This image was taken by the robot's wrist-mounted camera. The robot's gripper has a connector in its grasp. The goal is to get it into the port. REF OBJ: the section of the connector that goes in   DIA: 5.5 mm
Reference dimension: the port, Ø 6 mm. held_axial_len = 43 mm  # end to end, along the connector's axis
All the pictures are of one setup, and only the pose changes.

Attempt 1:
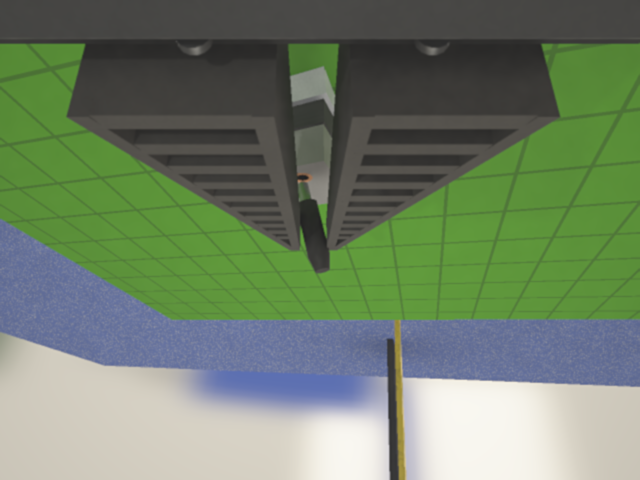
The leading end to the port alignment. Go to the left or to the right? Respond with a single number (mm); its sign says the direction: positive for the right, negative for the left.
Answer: 0.2
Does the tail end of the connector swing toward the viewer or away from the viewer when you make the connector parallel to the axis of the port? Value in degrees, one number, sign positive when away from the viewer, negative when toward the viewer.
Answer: 5
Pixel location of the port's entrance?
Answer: (302, 177)
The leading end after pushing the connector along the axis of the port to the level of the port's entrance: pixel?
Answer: (302, 176)

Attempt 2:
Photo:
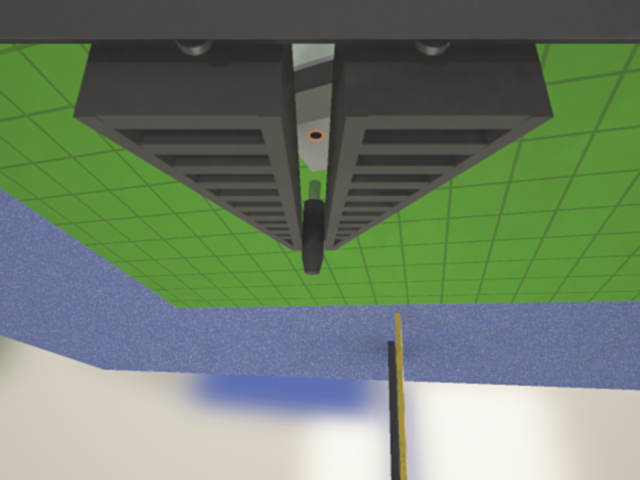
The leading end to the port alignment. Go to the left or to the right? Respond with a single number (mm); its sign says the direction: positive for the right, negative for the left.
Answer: 0.5
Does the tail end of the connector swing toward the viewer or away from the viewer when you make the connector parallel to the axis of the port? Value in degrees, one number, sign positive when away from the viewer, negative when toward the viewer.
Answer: -1
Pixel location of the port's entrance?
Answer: (315, 135)
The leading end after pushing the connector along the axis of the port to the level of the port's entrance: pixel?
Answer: (314, 133)

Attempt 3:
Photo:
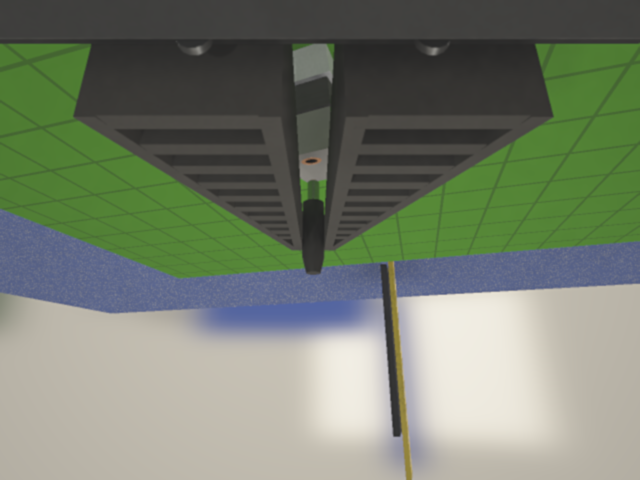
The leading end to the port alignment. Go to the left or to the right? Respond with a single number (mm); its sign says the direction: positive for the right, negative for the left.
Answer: 0.0
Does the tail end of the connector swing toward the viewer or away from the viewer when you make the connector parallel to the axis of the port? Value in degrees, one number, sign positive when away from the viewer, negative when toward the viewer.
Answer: 11
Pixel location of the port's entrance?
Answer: (311, 161)
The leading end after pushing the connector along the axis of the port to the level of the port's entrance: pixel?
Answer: (311, 159)

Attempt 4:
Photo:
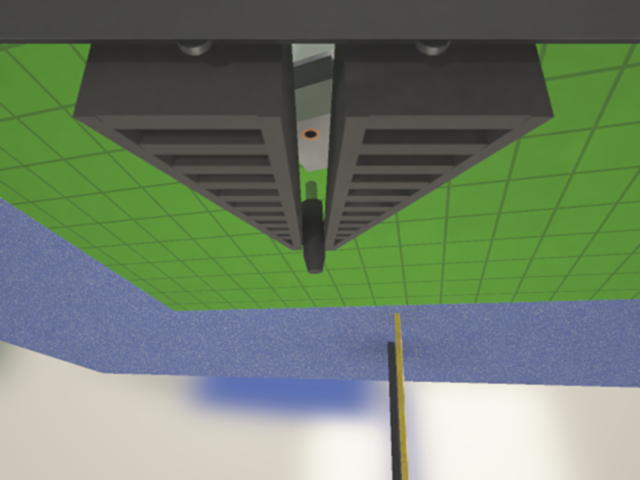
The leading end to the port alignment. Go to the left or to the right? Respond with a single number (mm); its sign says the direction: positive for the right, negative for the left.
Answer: 0.0
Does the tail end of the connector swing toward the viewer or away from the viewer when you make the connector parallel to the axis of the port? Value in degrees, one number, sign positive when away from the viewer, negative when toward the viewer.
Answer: 3
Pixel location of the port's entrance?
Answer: (310, 134)
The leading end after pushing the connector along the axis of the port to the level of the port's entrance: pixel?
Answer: (310, 138)

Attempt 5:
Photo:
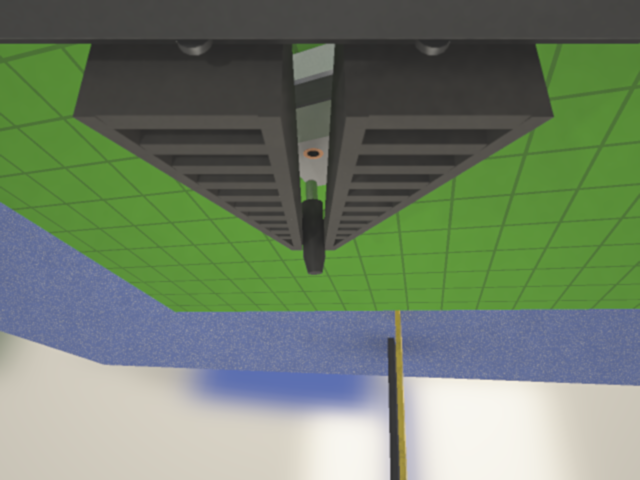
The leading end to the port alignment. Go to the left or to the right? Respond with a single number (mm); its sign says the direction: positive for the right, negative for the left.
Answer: 1.0
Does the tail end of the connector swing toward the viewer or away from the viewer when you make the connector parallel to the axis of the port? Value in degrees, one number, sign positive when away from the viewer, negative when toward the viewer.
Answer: 0
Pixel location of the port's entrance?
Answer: (313, 153)
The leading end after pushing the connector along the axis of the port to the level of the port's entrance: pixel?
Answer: (311, 154)

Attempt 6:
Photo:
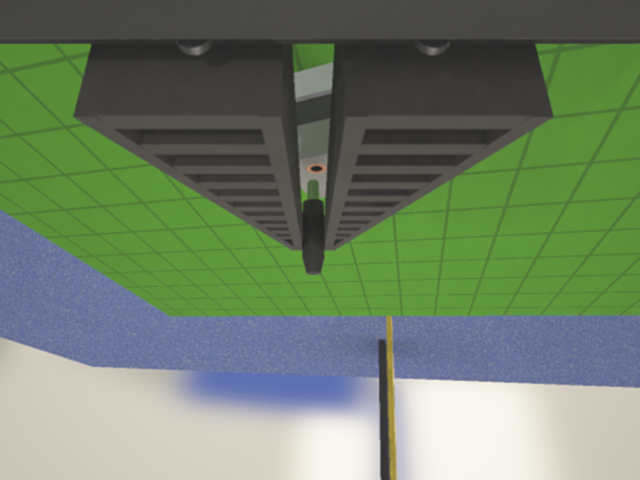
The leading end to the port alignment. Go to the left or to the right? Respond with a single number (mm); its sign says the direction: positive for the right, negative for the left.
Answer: 1.6
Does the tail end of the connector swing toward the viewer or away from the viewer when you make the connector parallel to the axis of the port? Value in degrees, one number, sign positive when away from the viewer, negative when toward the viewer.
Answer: 0
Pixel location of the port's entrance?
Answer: (316, 168)
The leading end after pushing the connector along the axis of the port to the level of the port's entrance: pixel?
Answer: (313, 162)

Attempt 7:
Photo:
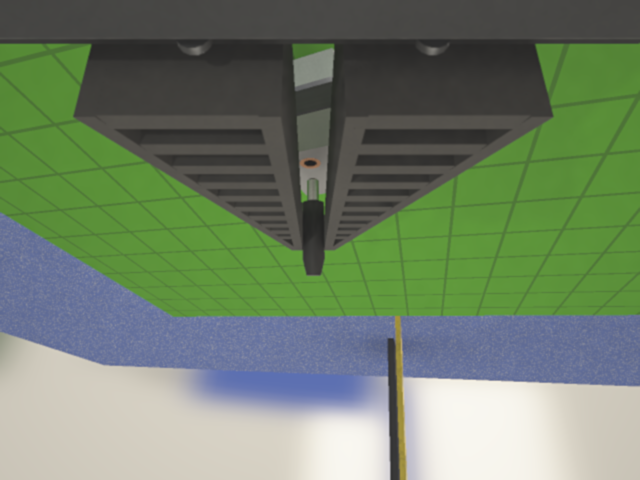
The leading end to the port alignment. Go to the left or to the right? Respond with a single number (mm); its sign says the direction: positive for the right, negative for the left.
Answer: -1.1
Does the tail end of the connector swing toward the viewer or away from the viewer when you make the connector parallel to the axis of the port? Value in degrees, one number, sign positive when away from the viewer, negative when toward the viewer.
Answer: -8
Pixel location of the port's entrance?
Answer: (310, 163)
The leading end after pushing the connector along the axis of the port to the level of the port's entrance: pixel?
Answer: (312, 163)

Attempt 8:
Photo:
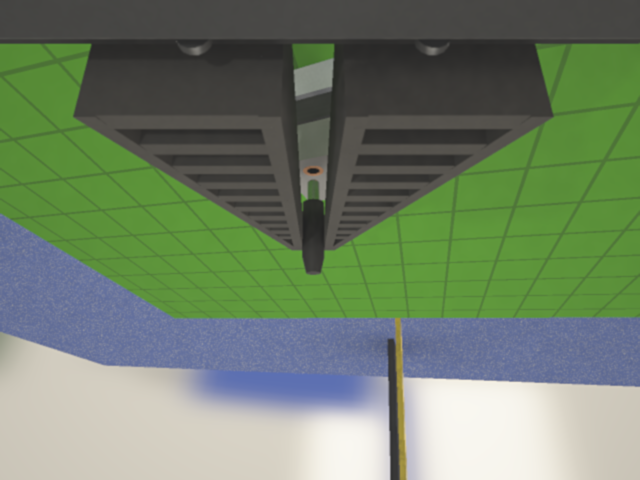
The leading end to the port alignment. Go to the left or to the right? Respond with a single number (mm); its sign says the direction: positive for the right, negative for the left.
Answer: 0.0
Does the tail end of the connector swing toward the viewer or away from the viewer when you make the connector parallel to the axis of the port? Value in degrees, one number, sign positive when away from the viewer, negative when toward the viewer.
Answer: 0
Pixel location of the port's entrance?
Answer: (313, 170)
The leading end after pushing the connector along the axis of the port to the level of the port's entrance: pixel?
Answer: (313, 170)
